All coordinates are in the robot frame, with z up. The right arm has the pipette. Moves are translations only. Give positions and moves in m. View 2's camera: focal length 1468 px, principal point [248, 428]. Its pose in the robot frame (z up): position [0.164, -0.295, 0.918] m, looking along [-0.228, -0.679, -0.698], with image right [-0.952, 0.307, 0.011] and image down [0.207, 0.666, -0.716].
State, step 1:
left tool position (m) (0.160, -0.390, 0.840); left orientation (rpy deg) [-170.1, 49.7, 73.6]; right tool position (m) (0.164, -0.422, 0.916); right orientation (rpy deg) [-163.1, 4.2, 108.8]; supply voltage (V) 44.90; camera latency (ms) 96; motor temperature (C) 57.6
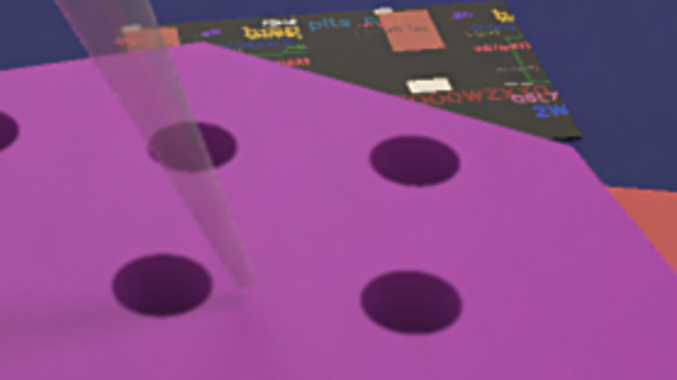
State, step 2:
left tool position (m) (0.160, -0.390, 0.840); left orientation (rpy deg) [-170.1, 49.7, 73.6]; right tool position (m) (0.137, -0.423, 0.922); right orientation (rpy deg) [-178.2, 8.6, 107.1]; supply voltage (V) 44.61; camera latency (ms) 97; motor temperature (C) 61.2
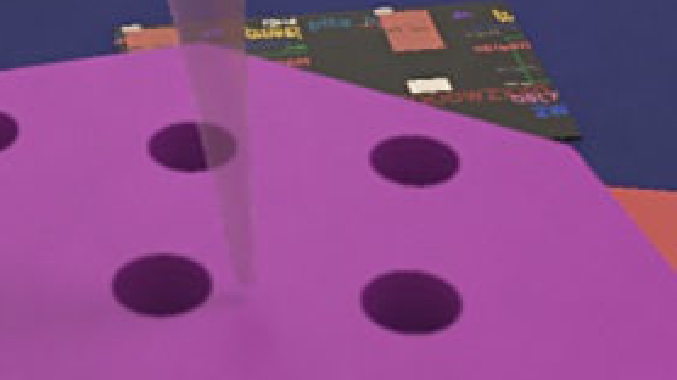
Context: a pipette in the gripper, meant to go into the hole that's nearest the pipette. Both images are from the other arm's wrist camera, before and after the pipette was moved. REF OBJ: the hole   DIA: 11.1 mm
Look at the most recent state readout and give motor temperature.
61.2 C
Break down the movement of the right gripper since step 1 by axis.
(-0.027, -0.001, 0.006)
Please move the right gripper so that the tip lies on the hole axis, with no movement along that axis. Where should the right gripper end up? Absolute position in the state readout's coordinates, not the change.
(0.145, -0.428, 0.922)
